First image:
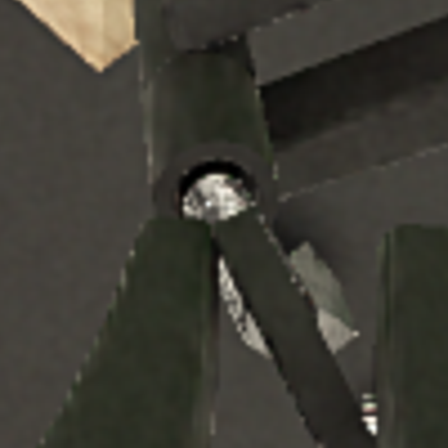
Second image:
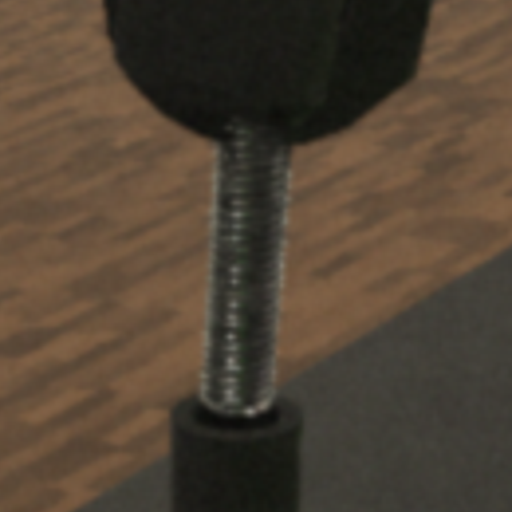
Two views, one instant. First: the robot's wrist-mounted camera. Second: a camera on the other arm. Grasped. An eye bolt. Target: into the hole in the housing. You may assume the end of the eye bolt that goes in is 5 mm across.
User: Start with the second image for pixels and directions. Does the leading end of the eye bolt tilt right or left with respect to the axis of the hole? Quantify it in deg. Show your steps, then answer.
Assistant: Leading end at (236, 398)
10 mm back along its center line: (245, 265)
If it were straight, that would be at (238, 255)
The difference has a component of 7.9 px right
At about 15.35 px/mm, that's 7.9 / 15.35 = 0.5 mm
Its rear end leans asin(0.5 / 10) = 3° that way, so its leading end points left
So: Left, 3°
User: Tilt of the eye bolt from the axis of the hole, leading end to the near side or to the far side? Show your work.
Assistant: Leading end at (236, 398)
10 mm back along its center line: (245, 265)
If it were straight, that would be at (238, 255)
The difference has a component of 7.3 px to the near side
At about 4.77 px/mm, that's 7.3 / 4.77 = 1.5 mm
Its rear end leans asin(1.5 / 10) = 9° that way, so its leading end points to the far side
So: Far side
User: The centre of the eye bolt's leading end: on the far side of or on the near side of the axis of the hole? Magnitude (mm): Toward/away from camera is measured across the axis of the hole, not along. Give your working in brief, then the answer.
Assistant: The second image: leading end at (236, 398), hole at (236, 413)
The first image: leading end at (215, 206), hole at (216, 199)
Let g be the gap along the axis, d the offset away from the second image's camera, and s the offset to the right in the second image
s ≈ 0.0 mm
In the second image it looks 1.0 mm out along the axis: 0.93 g + 0.37 d = 1.0
In the first image it looks -0.2 mm across the axis (right is positive): -0.96 d - 0.28 s = -0.2
Solving: g = 1.0 mm, d = 0.2 mm
So: Far side, 0.2 mm
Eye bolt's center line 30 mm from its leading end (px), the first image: (307, 370)
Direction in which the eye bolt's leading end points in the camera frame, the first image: [-0.20, -0.32, 0.93]
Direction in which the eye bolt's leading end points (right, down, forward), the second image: [-0.05, 0.82, 0.57]
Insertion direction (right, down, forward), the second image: [0.00, 0.90, 0.44]
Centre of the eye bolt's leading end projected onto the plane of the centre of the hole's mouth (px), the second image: (236, 412)
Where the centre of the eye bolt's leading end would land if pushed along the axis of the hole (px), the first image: (214, 200)
